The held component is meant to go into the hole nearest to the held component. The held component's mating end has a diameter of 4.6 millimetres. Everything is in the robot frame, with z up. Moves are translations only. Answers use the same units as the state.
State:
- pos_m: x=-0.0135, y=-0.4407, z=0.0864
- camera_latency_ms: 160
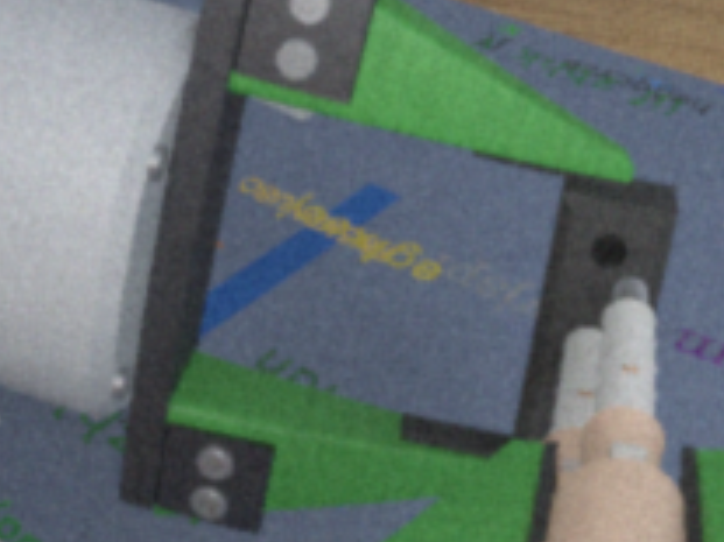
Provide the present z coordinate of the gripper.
0.0864 m
